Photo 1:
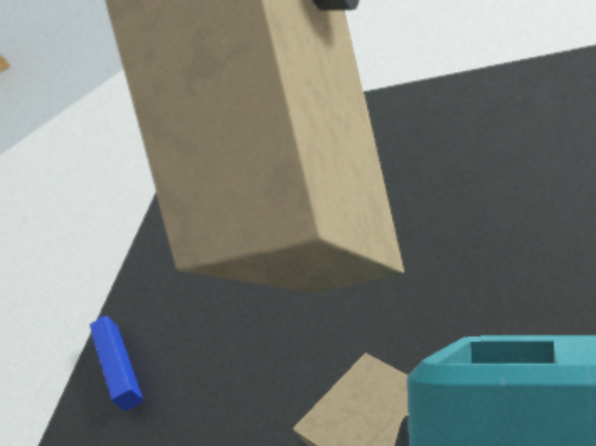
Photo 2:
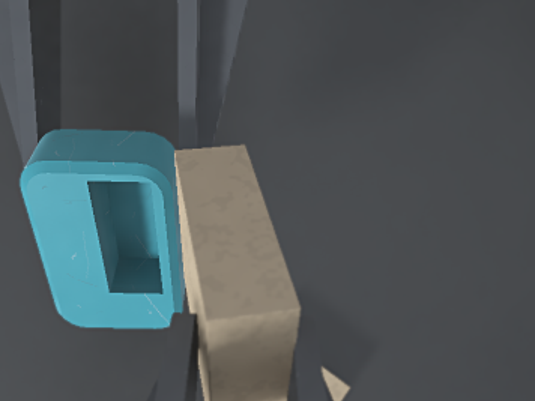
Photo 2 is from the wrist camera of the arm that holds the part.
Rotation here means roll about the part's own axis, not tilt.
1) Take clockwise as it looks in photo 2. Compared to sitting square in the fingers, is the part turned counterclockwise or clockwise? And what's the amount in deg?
0°

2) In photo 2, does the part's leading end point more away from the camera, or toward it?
away
